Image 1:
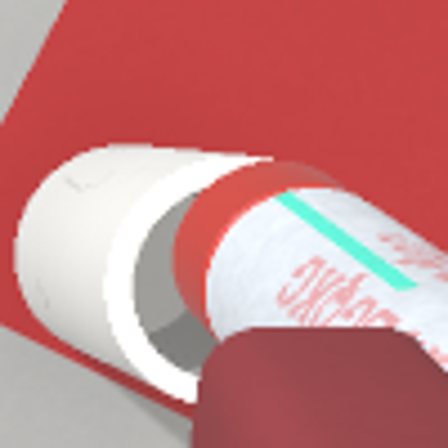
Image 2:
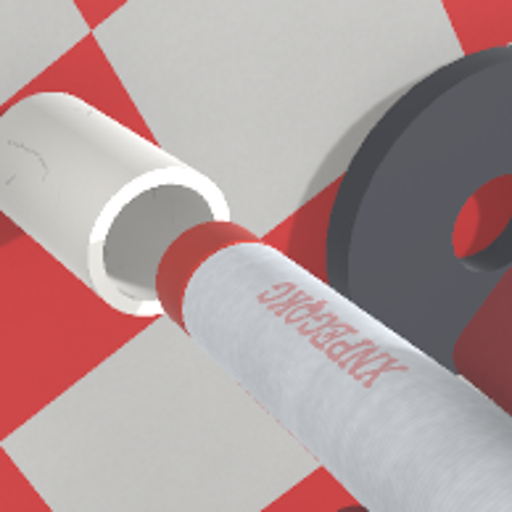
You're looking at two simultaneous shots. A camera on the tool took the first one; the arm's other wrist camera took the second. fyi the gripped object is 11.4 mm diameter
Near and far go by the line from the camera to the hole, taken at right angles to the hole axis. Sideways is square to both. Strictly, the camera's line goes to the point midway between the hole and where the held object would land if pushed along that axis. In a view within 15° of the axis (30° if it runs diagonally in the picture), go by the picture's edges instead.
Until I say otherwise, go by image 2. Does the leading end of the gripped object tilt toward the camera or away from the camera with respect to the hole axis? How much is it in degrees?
Away, 9°

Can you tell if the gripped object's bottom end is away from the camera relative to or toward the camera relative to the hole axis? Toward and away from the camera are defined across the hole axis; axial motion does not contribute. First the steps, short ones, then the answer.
Image 2: leading end at x=207, y=273, hole at x=159, y=243
Image 1: leading end at x=262, y=249, hole at x=232, y=282
Let g be the gap along the axis, d the offset away from image 2's camera, and s the offset downward in image 2
s ≈ -0.4 mm
In image 2 it looks 5.7 mm out along the axis: 0.55 g + 0.83 d = 5.7
In image 1 it looks -2.5 mm across the axis (down is positive): -0.99 d - 0.12 s = -2.5
Solving: g = 6.5 mm, d = 2.6 mm
So: Away

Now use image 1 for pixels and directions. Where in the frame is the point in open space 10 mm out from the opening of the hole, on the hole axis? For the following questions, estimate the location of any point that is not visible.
x=277, y=295

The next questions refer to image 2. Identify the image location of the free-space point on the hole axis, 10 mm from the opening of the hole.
x=204, y=276

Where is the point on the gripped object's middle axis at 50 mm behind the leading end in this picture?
x=449, y=474

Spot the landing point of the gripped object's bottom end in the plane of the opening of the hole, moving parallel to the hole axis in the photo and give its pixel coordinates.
x=178, y=252

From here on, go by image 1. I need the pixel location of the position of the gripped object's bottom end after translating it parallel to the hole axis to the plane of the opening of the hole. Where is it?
x=234, y=242

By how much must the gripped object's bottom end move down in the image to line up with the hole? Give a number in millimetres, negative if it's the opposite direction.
2.5

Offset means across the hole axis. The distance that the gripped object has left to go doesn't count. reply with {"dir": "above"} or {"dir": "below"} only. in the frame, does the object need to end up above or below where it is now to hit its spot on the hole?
{"dir": "below"}
